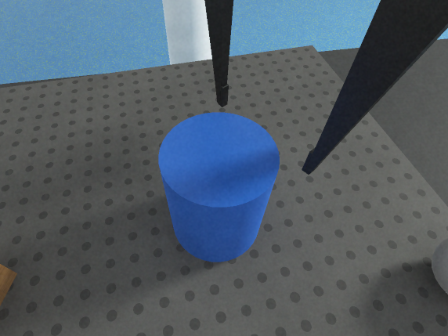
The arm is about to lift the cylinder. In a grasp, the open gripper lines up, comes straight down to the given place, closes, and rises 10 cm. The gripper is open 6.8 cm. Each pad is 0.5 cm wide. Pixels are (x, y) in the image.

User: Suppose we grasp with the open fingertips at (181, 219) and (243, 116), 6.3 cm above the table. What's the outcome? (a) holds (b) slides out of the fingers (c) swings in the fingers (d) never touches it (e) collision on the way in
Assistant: a
